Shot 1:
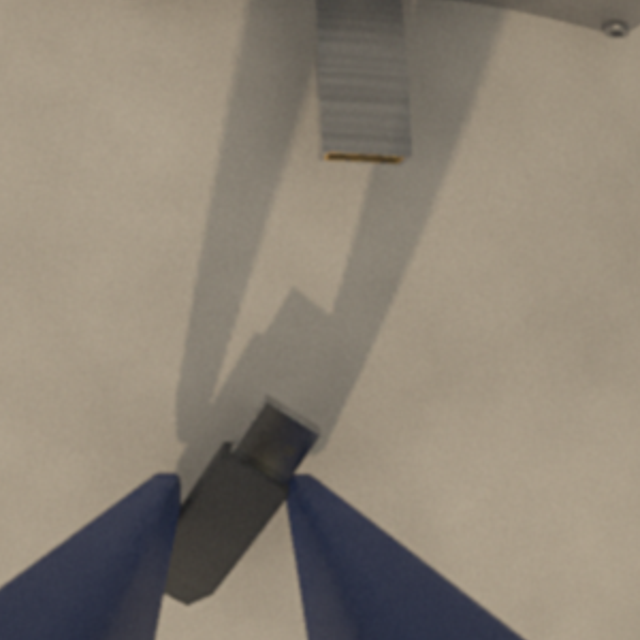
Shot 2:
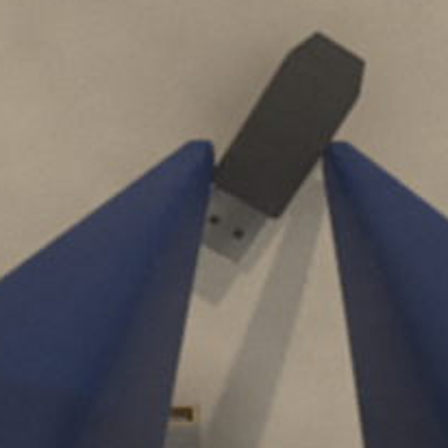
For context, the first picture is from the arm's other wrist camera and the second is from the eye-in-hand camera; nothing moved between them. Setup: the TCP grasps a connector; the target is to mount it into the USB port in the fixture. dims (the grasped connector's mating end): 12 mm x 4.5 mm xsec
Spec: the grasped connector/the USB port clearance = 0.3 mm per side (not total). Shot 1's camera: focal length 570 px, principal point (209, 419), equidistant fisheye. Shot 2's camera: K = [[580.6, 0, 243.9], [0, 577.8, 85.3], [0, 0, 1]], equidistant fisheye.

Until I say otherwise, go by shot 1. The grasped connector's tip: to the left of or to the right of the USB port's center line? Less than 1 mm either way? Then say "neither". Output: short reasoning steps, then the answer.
Leading end at (294, 413), USB port at (363, 158)
Gap along the axis ≈ 45.5 mm
Pushed straight in, it lands at (295, 156)
Its miss has a component of 68.0 px to the left
Scale that way ≈ 5.77 px/mm
Offset = 68.0 / 5.77 = 11.8 mm
Answer: left
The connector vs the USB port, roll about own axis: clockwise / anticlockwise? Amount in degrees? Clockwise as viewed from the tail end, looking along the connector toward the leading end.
3 deg clockwise
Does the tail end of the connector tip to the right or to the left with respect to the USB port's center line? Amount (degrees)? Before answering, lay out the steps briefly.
Leading end at (294, 413)
30 mm back along its center line: (207, 536)
If it were straight, that would be at (287, 564)
The difference has a component of 81.6 px to the left
At about 5.09 px/mm, that's 81.6 / 5.09 = 16.0 mm
Its tail end leans asin(16.0 / 30) = 32° that way, so its leading end points to the right
Answer: 32 deg left
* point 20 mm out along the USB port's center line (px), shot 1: (364, 271)
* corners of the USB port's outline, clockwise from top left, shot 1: (329, 153), (402, 157), (395, 163), (326, 159)
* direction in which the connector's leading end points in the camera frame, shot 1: [0.52, -0.80, -0.31]
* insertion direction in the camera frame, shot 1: [0.00, -0.97, -0.23]
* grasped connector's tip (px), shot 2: (211, 245)
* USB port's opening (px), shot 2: (166, 414)
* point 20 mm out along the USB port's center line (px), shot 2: (159, 349)
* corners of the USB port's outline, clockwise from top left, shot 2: (140, 405), (194, 407), (193, 422), (137, 420)
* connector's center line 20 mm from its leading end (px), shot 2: (266, 161)
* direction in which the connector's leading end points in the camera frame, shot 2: [-0.53, 0.84, 0.10]
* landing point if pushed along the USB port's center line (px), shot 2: (217, 412)
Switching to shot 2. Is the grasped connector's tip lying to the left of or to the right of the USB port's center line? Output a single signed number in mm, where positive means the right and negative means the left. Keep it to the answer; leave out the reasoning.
11.8
